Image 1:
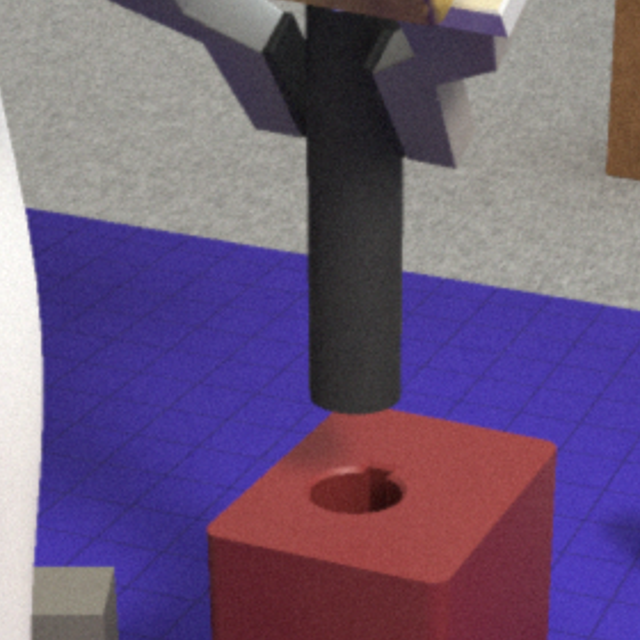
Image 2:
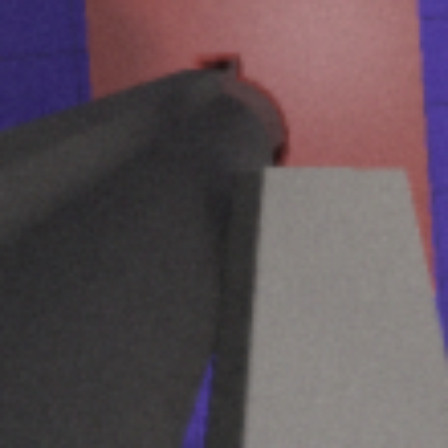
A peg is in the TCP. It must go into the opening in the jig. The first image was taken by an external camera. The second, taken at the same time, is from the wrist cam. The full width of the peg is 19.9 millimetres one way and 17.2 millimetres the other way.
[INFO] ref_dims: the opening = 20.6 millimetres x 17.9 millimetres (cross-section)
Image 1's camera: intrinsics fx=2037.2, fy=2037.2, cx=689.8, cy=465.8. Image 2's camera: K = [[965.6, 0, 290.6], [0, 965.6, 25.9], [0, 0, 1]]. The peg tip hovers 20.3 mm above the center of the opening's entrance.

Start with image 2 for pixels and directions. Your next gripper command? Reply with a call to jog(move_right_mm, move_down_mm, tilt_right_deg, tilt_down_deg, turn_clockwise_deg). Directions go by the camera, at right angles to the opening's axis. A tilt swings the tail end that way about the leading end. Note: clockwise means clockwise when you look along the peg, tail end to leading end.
jog(0.1, 0.0, 0, 0, -4)
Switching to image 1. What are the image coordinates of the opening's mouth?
(355,489)
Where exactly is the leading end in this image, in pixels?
(355,394)
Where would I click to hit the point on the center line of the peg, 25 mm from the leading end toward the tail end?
(355,272)
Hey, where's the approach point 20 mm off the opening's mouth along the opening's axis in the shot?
(355,396)
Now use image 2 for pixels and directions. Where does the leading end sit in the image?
(204,159)
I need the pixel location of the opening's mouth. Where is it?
(222,140)
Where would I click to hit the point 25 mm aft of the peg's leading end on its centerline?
(173,194)
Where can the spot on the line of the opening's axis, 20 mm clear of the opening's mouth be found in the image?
(205,159)
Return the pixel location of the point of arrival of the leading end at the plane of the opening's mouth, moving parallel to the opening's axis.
(221,139)
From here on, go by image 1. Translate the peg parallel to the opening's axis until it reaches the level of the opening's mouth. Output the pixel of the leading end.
(355,489)
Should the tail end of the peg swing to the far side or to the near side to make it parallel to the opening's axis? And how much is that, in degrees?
0°
